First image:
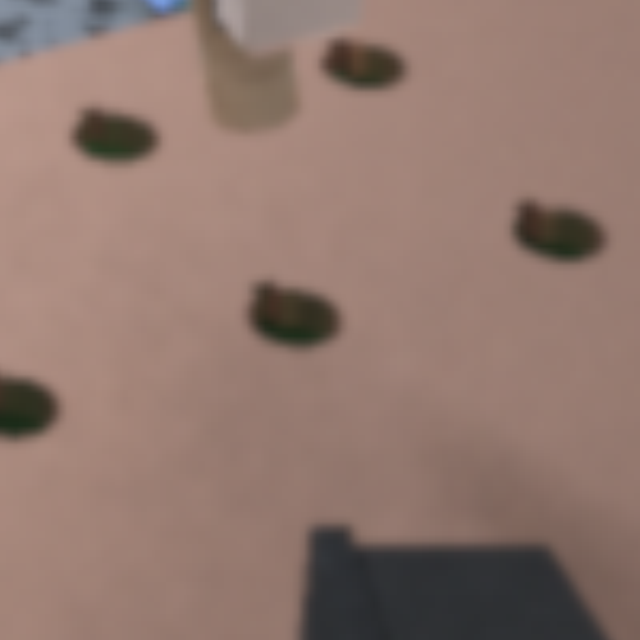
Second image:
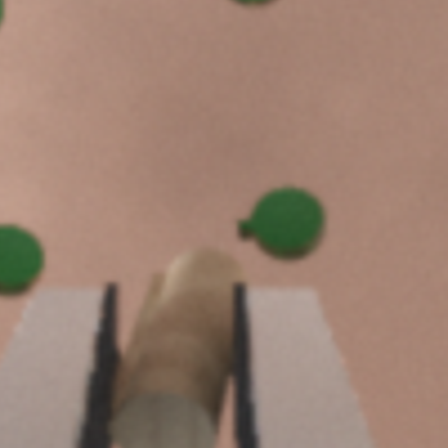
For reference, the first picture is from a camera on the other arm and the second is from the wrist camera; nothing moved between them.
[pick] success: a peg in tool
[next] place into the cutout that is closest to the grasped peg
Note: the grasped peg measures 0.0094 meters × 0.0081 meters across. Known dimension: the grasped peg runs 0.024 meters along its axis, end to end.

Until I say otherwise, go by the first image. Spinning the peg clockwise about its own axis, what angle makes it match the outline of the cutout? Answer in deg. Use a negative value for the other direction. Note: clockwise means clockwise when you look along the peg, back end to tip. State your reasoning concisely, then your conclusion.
Across its tip, its midline runs from (212, 122) to (296, 96)
Matched to the cutout, that would run from (215, 125) to (293, 93)
So it's rolled about 8° clockwise
=> -8
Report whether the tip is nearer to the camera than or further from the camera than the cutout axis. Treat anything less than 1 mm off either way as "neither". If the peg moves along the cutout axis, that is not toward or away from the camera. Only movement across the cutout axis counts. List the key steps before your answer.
The first image: tip at (254, 109), cutout at (294, 317)
The second image: tip at (208, 286), cutout at (288, 224)
Let g be the gap along the axis, d the offset away from the first image's camera, and s the offset to the right in the first image
s ≈ -4.4 mm
In the first image it looks 17.6 mm out along the axis: 0.8 g + 0.6 d + 0.01 s = 17.6
In the second image it looks -8.5 mm across the axis (right is positive): -0.81 d + 0.59 s = -8.5
Solving: g = 16.6 mm, d = 7.3 mm
=> further
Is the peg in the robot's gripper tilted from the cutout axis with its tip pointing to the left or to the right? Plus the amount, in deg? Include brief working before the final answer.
Tip at (254, 109)
10 mm back along its center line: (239, 8)
If it were straight, that would be at (260, 12)
The difference has a component of 21.1 px to the left
At about 11.75 px/mm, that's 21.1 / 11.75 = 1.8 mm
Its back end leans asin(1.8 / 10) = 10° that way, so its tip points to the right
=> 10° right
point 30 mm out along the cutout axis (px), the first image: (312, 28)
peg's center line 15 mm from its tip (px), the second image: (183, 371)
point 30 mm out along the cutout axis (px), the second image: (306, 336)
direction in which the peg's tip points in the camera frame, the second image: [0.14, -0.26, 0.95]
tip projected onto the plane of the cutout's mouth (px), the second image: (209, 229)
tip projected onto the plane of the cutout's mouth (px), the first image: (246, 263)
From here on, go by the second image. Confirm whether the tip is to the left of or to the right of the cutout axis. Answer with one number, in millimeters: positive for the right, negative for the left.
-8.5
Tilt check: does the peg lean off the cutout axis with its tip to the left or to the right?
right
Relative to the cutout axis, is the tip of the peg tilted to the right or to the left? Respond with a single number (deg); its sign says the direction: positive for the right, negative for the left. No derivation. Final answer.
8
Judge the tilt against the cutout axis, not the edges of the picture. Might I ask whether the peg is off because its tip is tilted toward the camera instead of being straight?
Yes
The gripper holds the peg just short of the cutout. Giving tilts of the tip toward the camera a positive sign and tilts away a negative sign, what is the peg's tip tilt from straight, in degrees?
+7°
